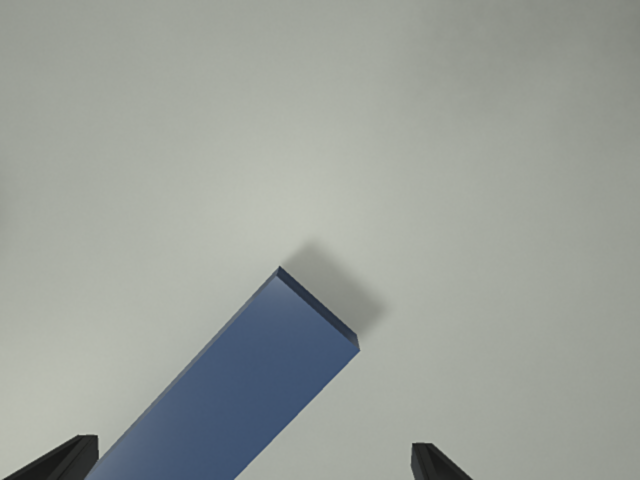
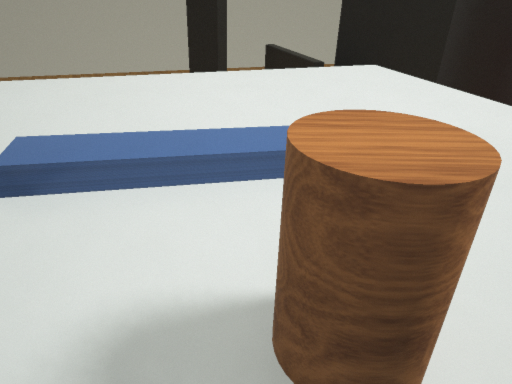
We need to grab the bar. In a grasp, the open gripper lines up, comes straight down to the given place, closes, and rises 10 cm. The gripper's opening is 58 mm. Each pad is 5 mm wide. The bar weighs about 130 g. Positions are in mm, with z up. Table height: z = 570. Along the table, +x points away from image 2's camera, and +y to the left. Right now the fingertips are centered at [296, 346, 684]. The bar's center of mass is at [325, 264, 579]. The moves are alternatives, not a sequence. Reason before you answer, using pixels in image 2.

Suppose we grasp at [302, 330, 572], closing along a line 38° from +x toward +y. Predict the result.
Open fingertips: [39, 163] and [65, 201]
Their height above the table: 2 mm
Way in: a finger hits the bar at [37, 138].
Answer: A finger hits the bar on the way in.

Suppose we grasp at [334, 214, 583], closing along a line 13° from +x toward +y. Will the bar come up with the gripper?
Open fingertips: [248, 131] and [270, 165]
Their height above the table: 13 mm
Way in: clear.
The fingers overlap it by 5 mm from their tips.
Width at the pads: 42 mm
Once gripped, the pads press on it head-on.
Weight: about 130 g
Center of mass: [175, 156], 51 mm horizontally from the middle of where it's gripped
The pads can hold that.
Answer: Yes

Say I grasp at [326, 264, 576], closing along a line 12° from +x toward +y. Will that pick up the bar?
Open fingertips: [175, 142] and [178, 181]
Their height above the table: 6 mm
Way in: clear.
The fingers overlap it by 12 mm from their tips.
Width at the pads: 42 mm
Once gripped, the pads press on it head-on.
Weight: about 130 g
Center of mass: [175, 156], 1 mm horizontally from the middle of where it's gripped
The pads can hold that.
Answer: Yes

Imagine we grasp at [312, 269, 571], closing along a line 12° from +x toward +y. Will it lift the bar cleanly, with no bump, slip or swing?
Open fingertips: [163, 157] and [163, 200]
Their height above the table: 1 mm
Way in: a finger hits the bar at [165, 132].
Answer: No.
